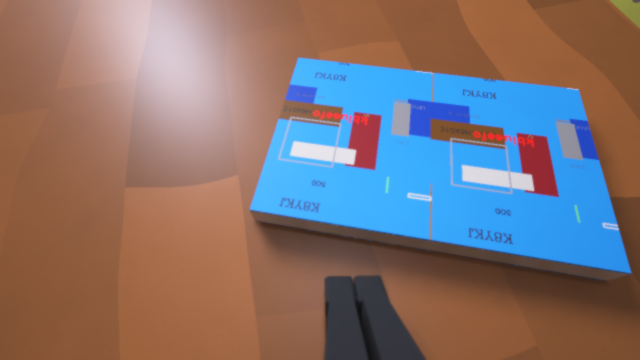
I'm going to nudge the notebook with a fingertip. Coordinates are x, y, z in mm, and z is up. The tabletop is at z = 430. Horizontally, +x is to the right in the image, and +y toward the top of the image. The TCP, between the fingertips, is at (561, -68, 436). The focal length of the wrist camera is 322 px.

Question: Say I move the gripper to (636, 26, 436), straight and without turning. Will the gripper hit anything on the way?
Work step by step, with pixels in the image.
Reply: Path of the gripper's tip: (352, 294) to (493, 96)
Height above the table: 6 mm to 6 mm
After 19 mm, a finger hits the notebook at (407, 234).
Answer: Yes.
